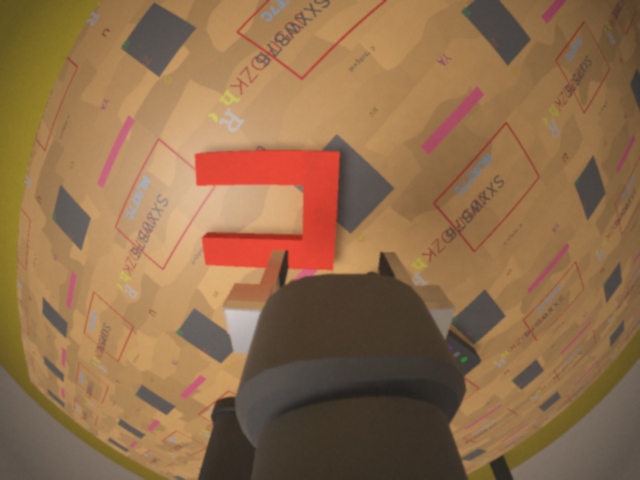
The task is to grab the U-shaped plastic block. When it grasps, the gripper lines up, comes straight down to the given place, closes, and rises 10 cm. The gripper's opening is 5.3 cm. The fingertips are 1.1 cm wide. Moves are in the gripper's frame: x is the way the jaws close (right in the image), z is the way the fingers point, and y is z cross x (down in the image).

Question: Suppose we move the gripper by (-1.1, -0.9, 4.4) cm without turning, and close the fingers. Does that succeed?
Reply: Yes

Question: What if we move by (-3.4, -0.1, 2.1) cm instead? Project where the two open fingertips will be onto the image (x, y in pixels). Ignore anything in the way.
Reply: (240, 242) and (320, 244)

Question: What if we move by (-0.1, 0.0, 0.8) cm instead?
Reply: (288, 253) and (375, 255)

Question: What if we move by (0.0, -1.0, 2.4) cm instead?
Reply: (292, 229) and (373, 231)

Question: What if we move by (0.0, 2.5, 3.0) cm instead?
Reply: (293, 273) and (366, 274)
